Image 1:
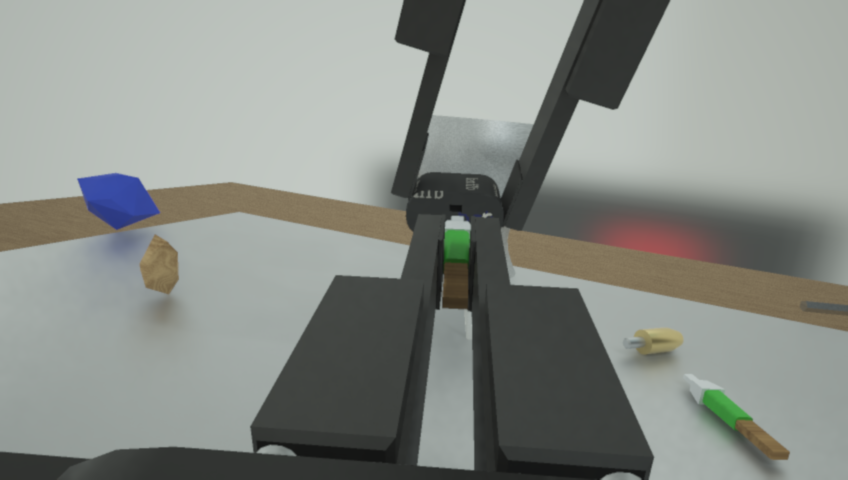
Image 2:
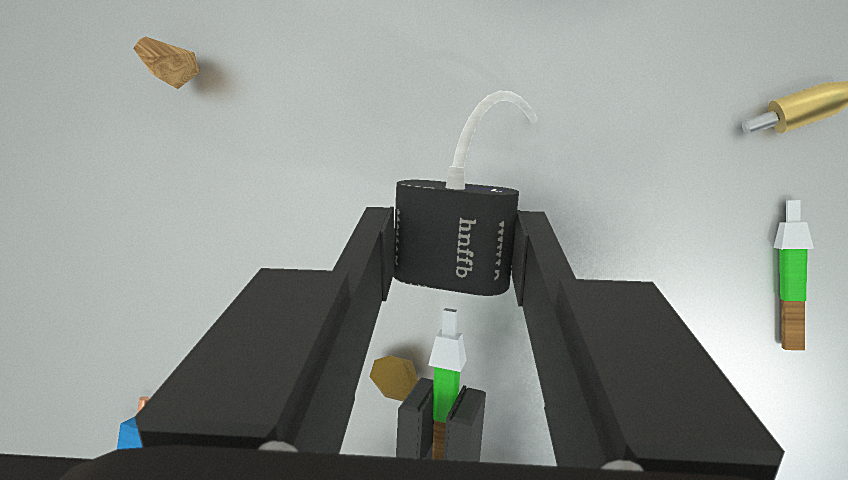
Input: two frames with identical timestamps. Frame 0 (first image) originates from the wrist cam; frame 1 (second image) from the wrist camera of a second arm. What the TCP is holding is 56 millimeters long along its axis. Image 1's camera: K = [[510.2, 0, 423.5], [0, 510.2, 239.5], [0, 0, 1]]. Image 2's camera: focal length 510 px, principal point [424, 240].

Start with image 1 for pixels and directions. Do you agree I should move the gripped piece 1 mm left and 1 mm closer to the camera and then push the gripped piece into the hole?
No. Swing the gripped piece's back end 2.9° closer to the camera, pivoting on its tip. Then make that move, and push it straight in.
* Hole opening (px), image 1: [455, 208]
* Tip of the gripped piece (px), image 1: [457, 218]
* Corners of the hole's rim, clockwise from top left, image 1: [449, 204], [462, 205], [461, 212], [449, 211]
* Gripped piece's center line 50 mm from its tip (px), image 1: [455, 291]
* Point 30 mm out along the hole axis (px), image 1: [453, 238]
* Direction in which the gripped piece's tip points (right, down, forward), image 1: [0.07, -0.41, 0.91]
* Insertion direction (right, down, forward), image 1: [0.08, -0.36, 0.93]
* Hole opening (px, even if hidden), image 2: [448, 284]
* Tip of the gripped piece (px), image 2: [450, 310]
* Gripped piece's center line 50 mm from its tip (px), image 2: [443, 451]
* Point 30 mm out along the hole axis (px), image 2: [441, 377]
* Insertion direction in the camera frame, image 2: [0.06, -0.97, -0.23]
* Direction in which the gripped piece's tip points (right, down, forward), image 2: [0.03, -0.96, -0.28]
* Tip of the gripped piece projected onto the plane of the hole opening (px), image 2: [452, 283]
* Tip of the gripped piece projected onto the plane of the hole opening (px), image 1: [457, 211]
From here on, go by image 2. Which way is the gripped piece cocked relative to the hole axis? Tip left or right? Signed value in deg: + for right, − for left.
-1.2
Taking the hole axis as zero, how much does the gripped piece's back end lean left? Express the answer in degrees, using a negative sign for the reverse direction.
-1.2
